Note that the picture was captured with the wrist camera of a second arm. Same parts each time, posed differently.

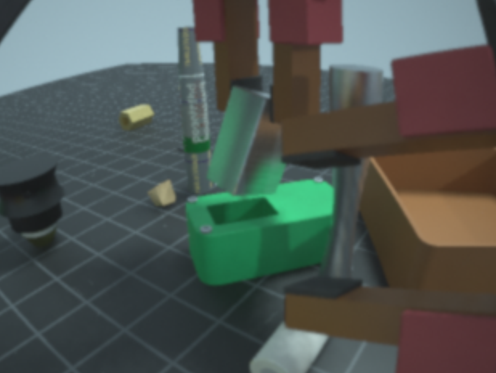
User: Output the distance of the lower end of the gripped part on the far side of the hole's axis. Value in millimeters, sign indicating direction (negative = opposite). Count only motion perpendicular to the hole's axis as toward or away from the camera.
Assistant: 0.0
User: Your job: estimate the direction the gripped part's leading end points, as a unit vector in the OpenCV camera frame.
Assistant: [-0.27, 0.87, 0.41]

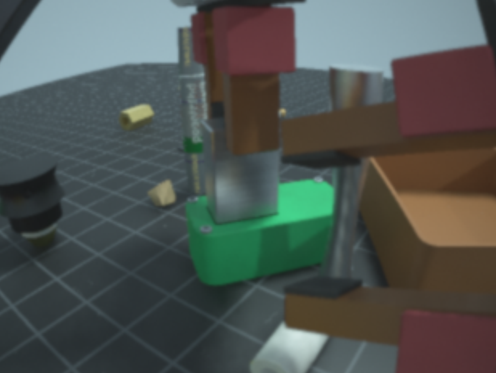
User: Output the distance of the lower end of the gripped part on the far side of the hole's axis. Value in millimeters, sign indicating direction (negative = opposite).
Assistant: 0.0
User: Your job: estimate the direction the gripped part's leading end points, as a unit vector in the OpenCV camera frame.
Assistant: [0.07, 0.87, 0.49]

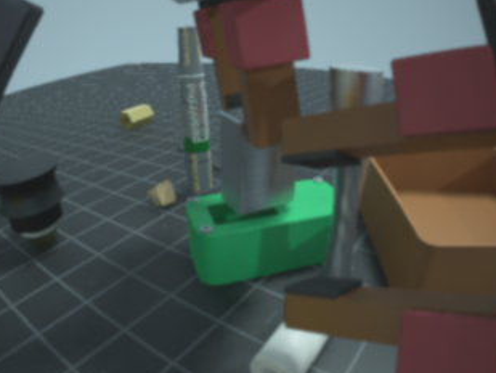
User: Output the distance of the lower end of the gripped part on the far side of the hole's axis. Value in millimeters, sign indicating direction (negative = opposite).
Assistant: 3.1
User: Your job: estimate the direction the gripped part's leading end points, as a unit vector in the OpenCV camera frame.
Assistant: [0.05, 0.85, 0.52]

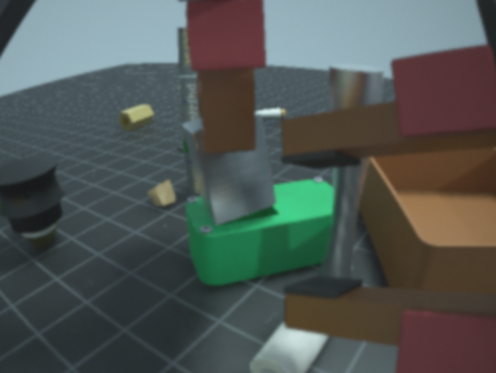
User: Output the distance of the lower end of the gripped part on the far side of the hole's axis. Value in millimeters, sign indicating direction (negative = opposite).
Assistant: -4.3
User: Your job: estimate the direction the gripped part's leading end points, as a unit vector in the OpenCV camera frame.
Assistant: [0.24, 0.86, 0.46]

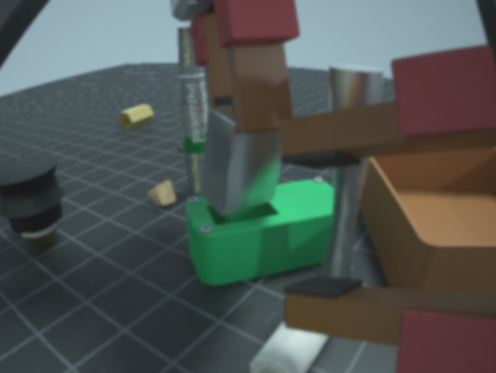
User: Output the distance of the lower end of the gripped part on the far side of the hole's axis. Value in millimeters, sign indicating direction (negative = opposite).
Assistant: 0.4
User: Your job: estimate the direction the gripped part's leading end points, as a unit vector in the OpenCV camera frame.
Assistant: [-0.07, 0.80, 0.60]

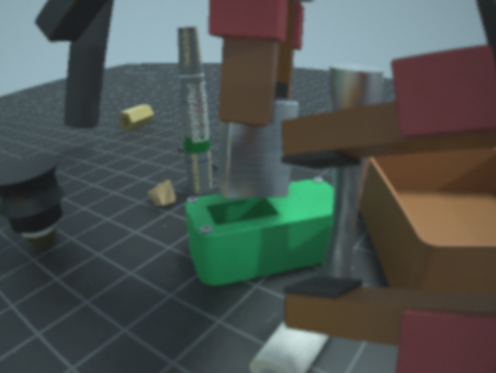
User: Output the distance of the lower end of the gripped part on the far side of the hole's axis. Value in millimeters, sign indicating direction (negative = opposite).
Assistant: 1.3
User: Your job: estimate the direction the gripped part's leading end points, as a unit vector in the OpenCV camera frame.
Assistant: [-0.04, 0.91, 0.41]

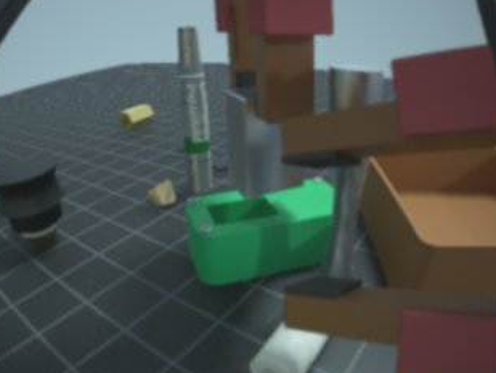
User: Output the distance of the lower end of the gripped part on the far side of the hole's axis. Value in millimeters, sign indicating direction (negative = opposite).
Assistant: -1.3
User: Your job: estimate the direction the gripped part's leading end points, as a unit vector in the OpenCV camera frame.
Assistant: [0.06, 0.84, 0.54]

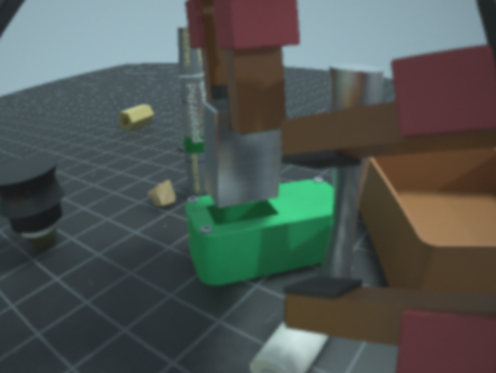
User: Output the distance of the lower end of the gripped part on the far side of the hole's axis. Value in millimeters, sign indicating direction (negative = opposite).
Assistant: -0.1
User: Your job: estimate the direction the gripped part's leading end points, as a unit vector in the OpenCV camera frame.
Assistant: [0.04, 0.85, 0.52]
